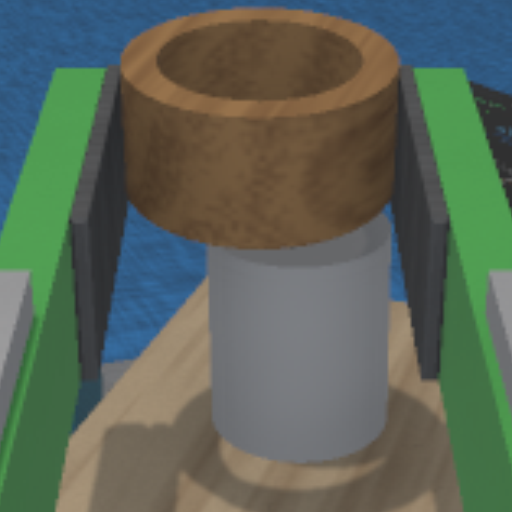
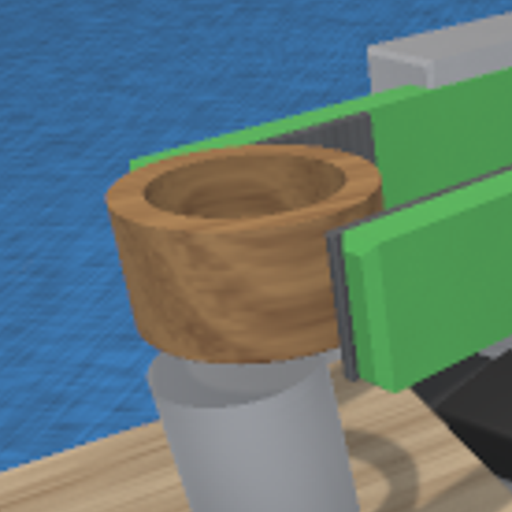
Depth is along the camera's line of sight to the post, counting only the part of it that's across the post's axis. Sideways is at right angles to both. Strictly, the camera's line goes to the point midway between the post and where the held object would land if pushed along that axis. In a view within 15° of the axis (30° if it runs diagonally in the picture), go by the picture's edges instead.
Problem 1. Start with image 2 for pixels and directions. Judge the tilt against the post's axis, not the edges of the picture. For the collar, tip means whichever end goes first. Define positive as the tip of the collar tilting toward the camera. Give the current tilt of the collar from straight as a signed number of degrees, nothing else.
3

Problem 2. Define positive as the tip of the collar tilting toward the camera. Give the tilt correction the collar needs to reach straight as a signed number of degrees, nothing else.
-3

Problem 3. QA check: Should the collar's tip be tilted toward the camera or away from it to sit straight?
The tip should be tilted 3° away from the camera.

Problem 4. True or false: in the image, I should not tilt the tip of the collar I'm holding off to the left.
True

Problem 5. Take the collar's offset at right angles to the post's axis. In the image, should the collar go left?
Yes

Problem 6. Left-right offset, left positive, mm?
-6 mm

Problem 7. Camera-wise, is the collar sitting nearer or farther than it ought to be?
nearer

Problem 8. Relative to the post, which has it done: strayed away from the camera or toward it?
toward
